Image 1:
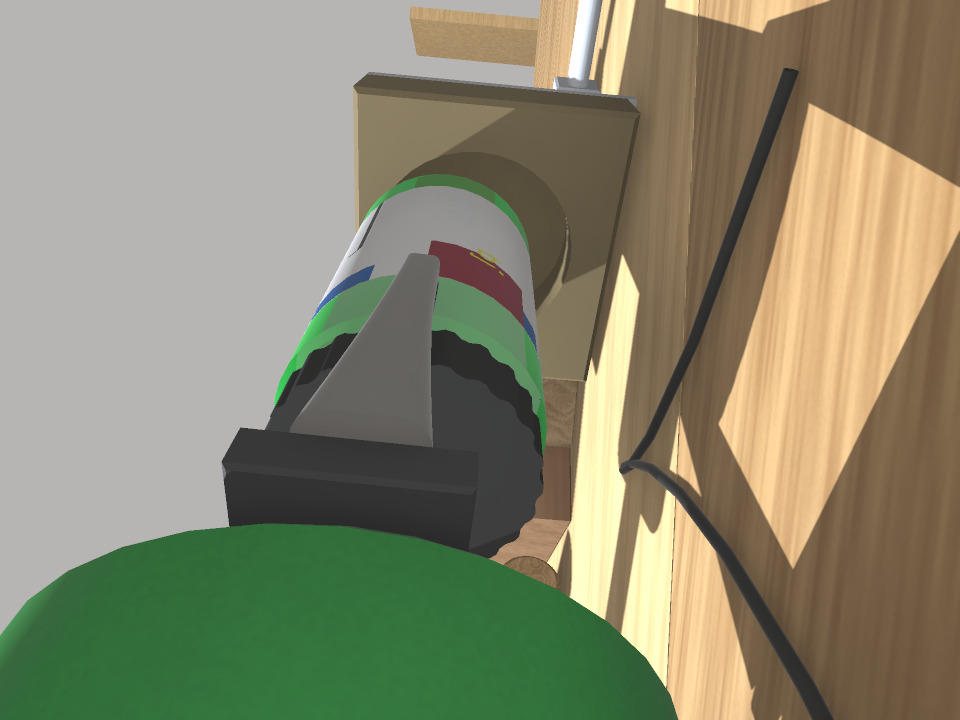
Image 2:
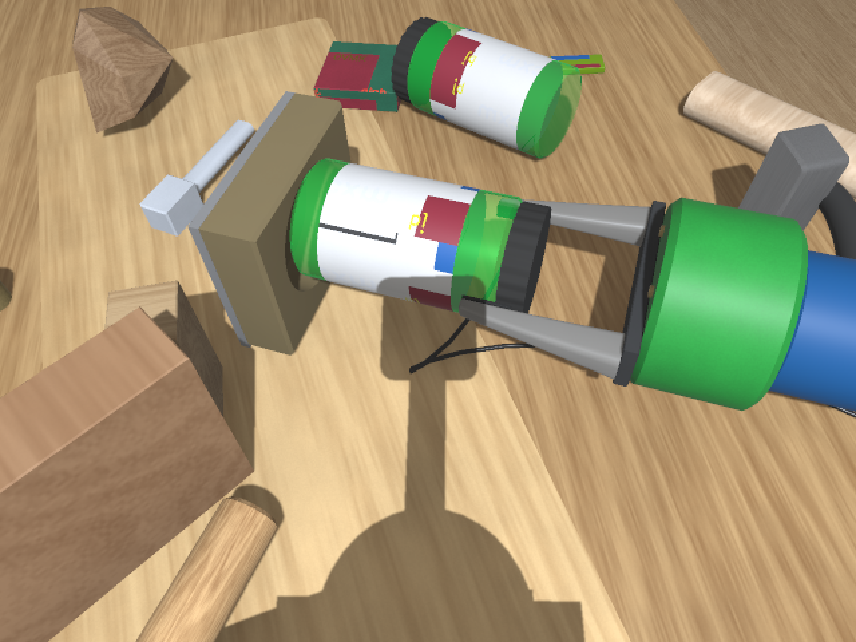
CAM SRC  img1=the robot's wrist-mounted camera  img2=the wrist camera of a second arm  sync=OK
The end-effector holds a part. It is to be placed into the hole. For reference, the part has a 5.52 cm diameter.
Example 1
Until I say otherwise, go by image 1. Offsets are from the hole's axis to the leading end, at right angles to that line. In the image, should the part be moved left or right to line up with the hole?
Right

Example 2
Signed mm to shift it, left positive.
-9 mm

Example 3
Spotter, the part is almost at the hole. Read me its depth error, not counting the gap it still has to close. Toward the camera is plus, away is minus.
-3 mm

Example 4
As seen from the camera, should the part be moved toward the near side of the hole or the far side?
near

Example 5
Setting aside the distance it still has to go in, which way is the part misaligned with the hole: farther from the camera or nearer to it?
Farther
